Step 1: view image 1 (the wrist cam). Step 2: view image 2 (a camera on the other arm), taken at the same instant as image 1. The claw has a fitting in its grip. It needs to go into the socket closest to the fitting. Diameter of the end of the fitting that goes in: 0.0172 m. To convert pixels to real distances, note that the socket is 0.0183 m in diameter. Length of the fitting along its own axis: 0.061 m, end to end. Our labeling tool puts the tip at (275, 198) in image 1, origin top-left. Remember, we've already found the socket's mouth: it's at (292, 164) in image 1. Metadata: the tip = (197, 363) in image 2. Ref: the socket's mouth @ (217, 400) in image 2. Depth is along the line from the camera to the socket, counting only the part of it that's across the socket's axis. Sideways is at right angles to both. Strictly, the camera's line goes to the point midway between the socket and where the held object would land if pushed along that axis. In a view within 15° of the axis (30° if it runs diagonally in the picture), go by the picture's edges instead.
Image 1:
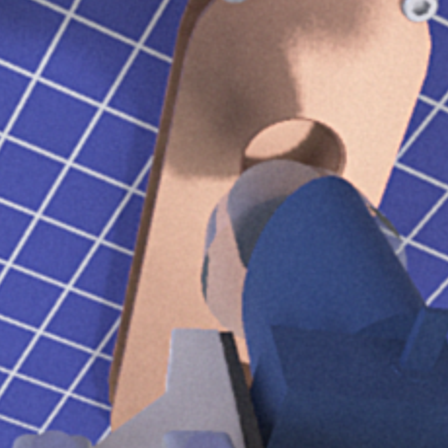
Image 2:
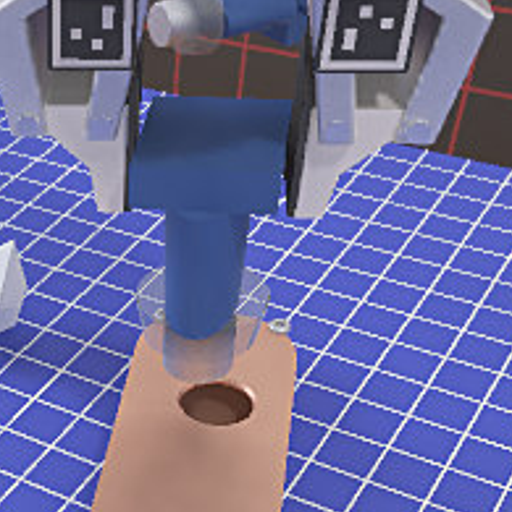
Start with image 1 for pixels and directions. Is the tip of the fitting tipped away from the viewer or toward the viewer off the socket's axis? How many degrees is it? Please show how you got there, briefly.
If it were straight, the fitting would be seen about 37° from end-on
It's seen about 37° from end-on
Its tail end leans 37 - 37 = 0°
Answer: 0 deg

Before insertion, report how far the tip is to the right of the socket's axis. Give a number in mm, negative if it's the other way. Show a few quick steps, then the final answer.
Tip at (275, 198), socket at (292, 164)
Gap along the axis ≈ 11.5 mm
Pushed straight in, it lands at (261, 163)
Its miss has a component of 28.7 px to the left
Scale that way ≈ 5.48 px/mm
Offset = 28.7 / 5.48 = 5.2 mm
Answer: -5.2

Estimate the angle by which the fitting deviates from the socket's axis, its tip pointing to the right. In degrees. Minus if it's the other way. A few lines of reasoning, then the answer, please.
Tip at (275, 198)
50 mm back along its center line: (356, 429)
If it were straight, that would be at (366, 429)
The difference has a component of 9.1 px to the left
At about 8.25 px/mm, that's 9.1 / 8.25 = 1.1 mm
Its tail end leans asin(1.1 / 50) = 1° that way, so its tip points to the right
Answer: 1
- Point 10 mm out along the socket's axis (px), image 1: (306, 194)
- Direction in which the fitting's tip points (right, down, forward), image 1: [0.05, -0.47, 0.88]
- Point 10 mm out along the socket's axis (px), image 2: (220, 369)
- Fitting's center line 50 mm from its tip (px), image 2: (210, 180)
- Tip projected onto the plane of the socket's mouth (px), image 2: (193, 399)
